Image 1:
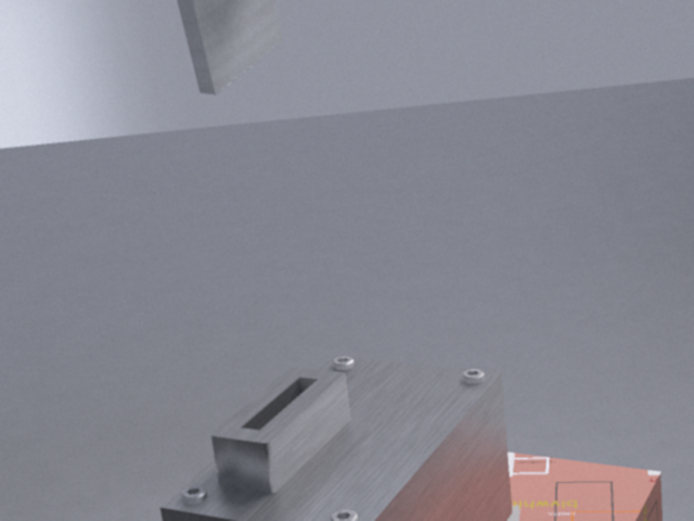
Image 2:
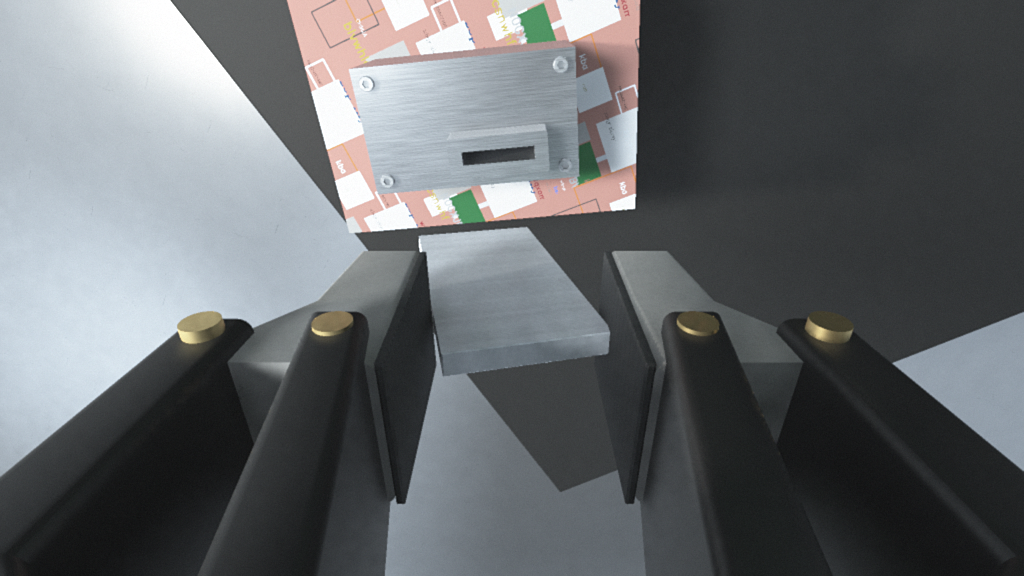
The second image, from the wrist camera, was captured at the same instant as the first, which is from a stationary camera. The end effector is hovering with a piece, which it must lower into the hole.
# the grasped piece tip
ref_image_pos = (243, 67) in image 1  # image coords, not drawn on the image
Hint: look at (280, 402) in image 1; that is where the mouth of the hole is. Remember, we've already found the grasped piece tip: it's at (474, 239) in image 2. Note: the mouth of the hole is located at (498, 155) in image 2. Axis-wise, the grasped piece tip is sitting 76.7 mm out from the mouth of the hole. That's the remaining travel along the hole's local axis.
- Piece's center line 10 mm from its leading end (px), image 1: (233, 23)
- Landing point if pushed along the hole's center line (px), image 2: (488, 157)
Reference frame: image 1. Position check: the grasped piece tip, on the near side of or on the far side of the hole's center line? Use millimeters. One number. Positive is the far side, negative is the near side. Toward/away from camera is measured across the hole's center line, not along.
3.2
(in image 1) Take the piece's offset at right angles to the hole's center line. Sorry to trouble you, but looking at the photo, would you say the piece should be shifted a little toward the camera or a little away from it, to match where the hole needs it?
toward
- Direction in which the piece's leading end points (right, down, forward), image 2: [-0.23, -0.41, 0.88]
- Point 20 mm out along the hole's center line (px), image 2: (496, 170)
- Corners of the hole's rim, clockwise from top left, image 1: (240, 427), (299, 377), (318, 379), (259, 430)
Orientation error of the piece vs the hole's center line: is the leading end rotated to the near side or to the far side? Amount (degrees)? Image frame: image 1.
13° to the far side
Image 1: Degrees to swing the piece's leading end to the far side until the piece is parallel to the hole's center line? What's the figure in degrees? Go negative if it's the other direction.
-13
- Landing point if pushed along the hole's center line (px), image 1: (288, 395)
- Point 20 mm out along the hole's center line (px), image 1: (269, 321)
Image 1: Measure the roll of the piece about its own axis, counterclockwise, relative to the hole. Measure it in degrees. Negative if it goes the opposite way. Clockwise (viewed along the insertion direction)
-5
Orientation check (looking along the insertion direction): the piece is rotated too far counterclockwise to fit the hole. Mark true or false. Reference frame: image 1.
False
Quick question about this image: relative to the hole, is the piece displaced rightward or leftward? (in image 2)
It's displaced leftward.
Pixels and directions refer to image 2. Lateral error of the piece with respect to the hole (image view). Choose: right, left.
Left
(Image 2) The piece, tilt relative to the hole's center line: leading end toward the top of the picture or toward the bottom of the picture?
Down
